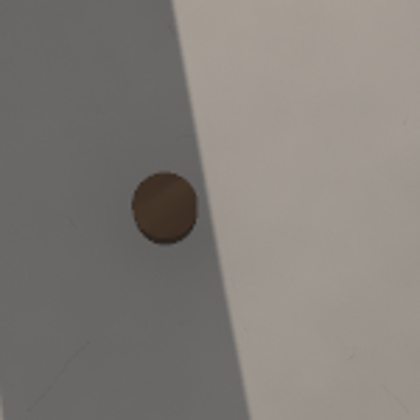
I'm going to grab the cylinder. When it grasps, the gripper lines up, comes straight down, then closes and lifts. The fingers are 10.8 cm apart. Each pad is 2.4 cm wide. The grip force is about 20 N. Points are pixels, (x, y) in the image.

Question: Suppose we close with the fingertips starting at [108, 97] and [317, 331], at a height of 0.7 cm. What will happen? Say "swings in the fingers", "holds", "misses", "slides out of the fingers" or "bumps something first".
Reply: holds
